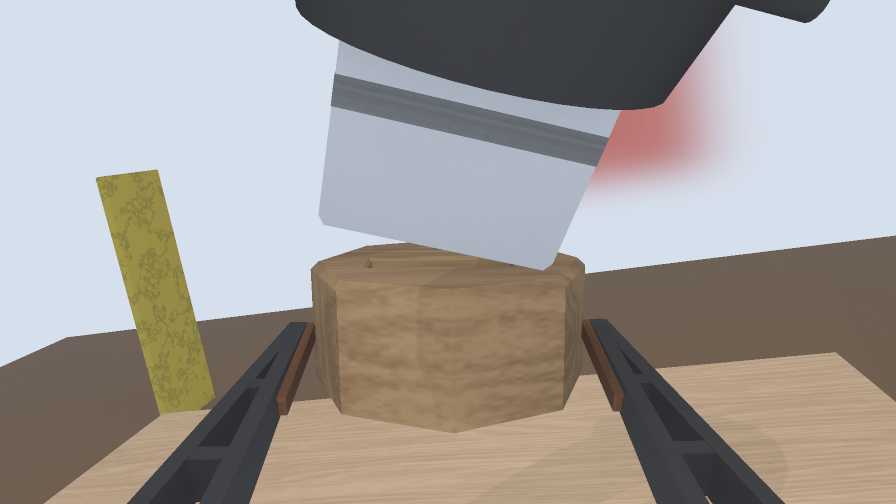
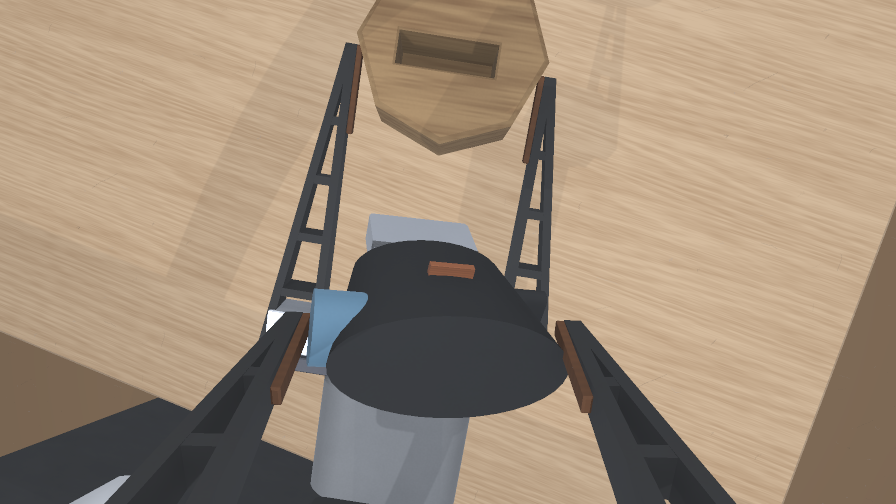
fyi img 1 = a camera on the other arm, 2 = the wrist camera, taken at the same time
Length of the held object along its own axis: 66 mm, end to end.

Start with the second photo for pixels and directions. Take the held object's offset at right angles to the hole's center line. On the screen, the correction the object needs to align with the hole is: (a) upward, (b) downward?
(a) upward
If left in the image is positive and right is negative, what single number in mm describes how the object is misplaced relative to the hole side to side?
+10.3 mm
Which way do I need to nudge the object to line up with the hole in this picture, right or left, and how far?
Right, 10.3 mm
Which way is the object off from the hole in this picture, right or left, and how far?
Left, 10.3 mm
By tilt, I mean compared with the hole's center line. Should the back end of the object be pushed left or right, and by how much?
Left, 9°
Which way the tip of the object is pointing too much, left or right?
It points too much to the left.
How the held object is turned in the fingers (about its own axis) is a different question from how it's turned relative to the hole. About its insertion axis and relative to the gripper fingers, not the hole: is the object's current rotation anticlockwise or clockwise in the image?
clockwise
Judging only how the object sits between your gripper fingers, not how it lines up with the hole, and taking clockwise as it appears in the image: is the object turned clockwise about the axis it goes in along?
Yes
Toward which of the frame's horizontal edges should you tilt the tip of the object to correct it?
Toward the bottom edge
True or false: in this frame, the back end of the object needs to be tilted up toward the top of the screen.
True
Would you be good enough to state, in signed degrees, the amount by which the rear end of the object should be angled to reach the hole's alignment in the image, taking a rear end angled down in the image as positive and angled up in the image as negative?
-31°
